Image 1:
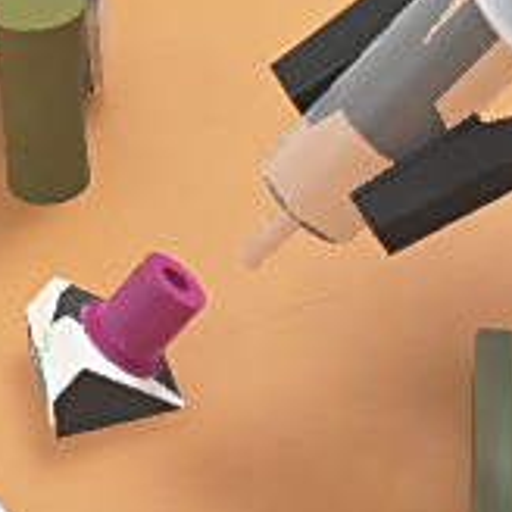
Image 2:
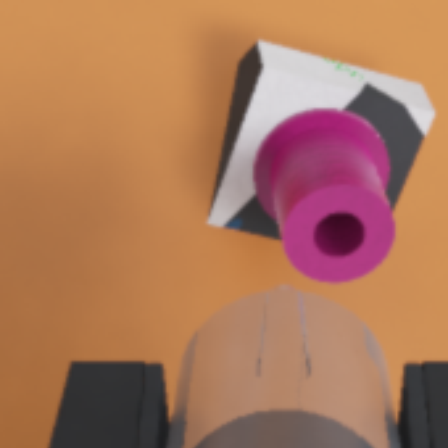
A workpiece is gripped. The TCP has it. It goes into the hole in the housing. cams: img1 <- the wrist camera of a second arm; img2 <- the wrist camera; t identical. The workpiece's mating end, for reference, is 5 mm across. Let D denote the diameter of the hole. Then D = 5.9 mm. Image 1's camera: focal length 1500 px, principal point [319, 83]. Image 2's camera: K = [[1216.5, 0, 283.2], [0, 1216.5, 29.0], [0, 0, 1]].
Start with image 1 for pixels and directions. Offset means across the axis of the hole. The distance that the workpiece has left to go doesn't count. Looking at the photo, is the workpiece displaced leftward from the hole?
No
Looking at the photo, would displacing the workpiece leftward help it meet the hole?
Yes
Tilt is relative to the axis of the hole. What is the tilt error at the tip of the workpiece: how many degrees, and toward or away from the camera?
10° away from the camera
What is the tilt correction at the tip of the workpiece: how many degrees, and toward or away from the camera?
10° toward the camera
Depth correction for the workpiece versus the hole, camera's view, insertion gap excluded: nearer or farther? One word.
farther
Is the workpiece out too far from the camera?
No
